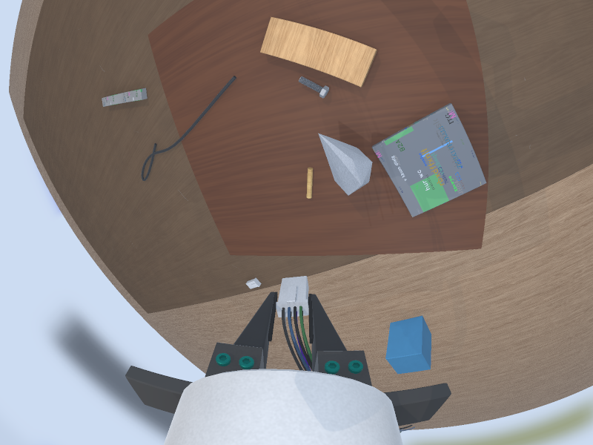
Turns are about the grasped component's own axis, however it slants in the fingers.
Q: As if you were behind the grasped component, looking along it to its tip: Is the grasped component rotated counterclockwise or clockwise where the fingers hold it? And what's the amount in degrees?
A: counterclockwise, 12°
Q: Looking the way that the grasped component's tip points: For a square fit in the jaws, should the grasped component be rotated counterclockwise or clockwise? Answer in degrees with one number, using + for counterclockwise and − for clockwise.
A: -12
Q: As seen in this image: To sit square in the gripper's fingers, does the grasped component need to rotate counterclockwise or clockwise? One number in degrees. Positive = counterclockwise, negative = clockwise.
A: -12
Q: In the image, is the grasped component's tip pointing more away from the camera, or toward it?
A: away
